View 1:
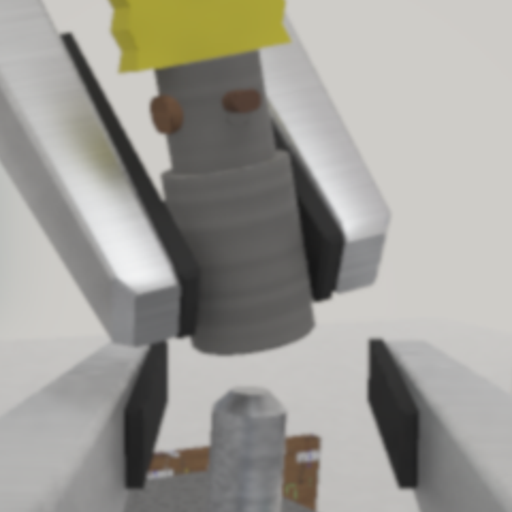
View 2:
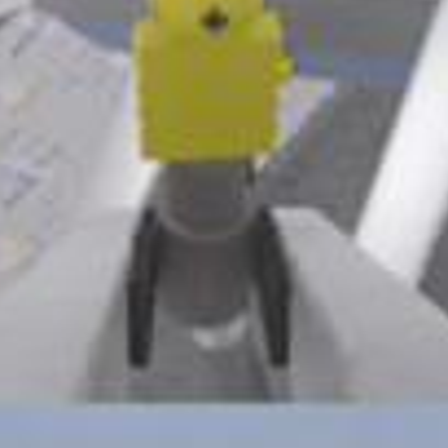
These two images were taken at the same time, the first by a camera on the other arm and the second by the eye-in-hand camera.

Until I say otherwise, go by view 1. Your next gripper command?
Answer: Tilt the held cover's upper end 13° to the right and 6° away from the viewer, pivoting on its leading end. Then guide it straight on.
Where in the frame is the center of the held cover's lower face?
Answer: x=253, y=336
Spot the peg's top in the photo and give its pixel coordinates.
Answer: x=250, y=390
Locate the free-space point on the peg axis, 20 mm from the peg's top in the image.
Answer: x=264, y=182
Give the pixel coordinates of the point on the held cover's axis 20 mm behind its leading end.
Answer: x=218, y=130
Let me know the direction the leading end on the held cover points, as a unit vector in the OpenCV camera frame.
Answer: [0.16, 0.96, 0.24]
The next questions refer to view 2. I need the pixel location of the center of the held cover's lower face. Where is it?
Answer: x=205, y=293
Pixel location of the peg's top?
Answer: x=214, y=317
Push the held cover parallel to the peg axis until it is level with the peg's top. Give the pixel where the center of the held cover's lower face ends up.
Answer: x=215, y=317
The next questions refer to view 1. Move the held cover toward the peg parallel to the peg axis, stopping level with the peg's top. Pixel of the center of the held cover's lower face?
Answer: x=250, y=390
